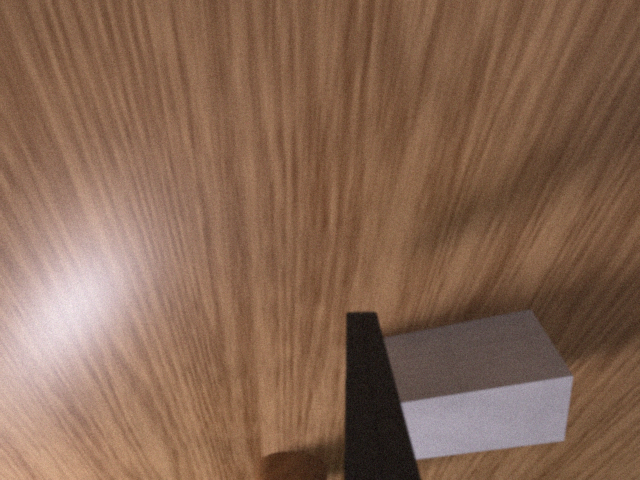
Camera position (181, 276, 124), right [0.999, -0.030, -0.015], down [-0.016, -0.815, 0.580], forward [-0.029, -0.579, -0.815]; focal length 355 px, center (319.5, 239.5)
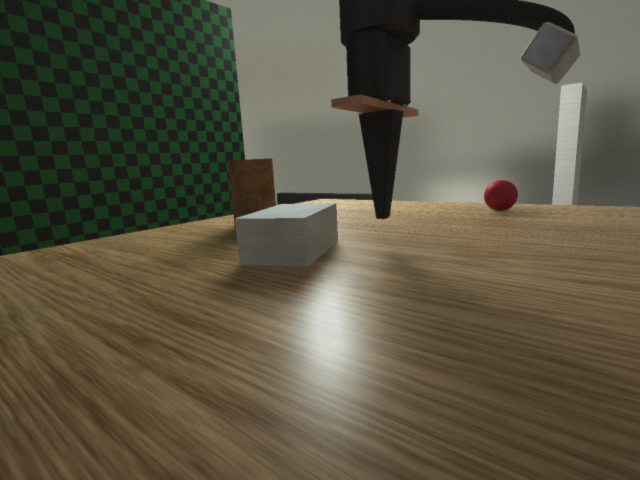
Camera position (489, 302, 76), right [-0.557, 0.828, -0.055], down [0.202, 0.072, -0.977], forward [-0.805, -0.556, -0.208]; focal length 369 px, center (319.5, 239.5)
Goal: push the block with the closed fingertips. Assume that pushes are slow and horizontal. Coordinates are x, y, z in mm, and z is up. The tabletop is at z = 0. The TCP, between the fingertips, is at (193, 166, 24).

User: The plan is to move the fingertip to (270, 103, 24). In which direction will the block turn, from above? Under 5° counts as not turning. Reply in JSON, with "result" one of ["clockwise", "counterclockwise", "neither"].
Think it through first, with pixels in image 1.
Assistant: The push goes from (360, 316) to (509, 402).
In image 1, it goes mostly right.
The center of mass is at (455, 389). Projected to the push's height, it's at (458, 400).
The push's line passes above the center of mass.
Pushing right, above the center of mass, turns it clockwise.
Answer: {"result": "clockwise"}

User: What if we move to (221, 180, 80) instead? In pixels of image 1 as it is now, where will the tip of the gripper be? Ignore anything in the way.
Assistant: (491, 443)

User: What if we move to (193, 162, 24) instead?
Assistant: (359, 323)

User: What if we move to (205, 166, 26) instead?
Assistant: (390, 320)

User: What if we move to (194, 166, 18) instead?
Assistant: (361, 305)

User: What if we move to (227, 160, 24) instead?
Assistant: (441, 326)

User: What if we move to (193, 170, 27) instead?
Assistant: (361, 316)
